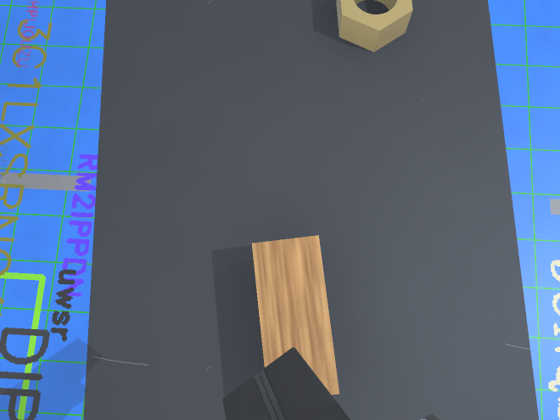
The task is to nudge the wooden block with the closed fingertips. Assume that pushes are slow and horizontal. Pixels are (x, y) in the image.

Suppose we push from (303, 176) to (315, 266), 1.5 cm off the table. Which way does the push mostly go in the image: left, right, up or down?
down

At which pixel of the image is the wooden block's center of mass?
(294, 317)

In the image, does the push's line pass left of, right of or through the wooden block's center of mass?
Right of it

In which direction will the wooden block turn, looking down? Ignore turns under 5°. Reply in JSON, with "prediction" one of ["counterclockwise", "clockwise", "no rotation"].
{"prediction": "clockwise"}
